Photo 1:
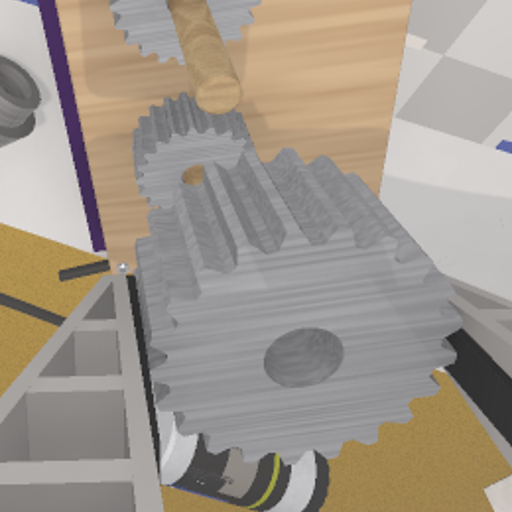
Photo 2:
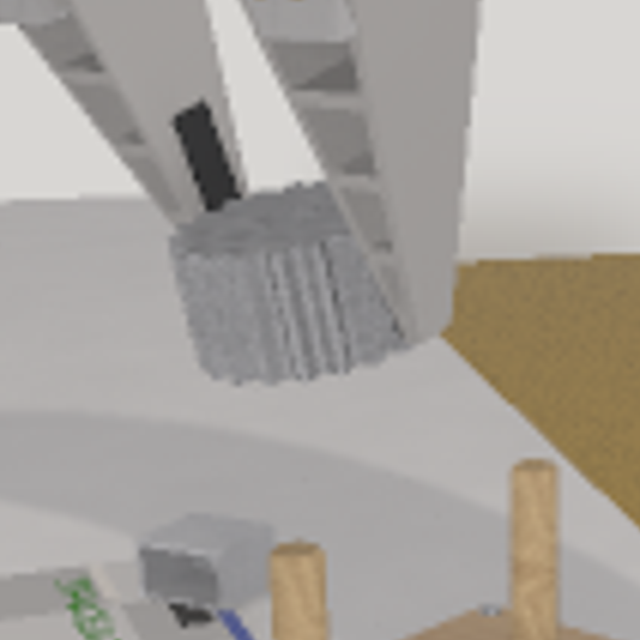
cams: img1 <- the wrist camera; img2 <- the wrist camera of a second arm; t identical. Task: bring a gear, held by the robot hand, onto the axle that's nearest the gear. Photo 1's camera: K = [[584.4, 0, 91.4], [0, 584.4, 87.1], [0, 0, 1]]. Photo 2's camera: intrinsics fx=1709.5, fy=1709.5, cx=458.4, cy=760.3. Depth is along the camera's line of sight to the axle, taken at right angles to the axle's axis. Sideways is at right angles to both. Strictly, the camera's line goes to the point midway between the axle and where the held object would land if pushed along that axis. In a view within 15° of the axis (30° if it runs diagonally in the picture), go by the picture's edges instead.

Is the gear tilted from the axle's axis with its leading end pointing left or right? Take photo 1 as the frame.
Left
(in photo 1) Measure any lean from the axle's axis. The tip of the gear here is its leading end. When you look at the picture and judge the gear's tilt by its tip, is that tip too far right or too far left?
The tip is too far left.
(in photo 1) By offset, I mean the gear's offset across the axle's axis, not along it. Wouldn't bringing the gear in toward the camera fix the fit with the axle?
Yes
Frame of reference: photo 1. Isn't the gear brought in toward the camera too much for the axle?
No
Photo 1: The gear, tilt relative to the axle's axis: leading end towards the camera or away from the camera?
Away
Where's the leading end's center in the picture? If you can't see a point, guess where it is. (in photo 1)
[258, 259]
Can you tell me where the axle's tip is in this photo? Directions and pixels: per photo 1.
[220, 98]
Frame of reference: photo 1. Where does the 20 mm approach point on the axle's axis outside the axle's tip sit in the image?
[242, 162]
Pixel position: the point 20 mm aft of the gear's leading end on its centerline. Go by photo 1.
[303, 357]
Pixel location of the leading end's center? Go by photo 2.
[322, 336]
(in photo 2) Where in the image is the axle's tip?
[296, 549]
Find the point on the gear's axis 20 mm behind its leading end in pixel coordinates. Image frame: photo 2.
[295, 216]
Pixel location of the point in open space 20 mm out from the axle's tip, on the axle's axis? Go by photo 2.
[289, 434]
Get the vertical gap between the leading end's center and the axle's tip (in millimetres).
35.0 mm
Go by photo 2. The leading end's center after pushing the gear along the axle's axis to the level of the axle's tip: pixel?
[331, 538]
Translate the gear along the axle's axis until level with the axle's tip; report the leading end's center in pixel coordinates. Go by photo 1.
[217, 128]
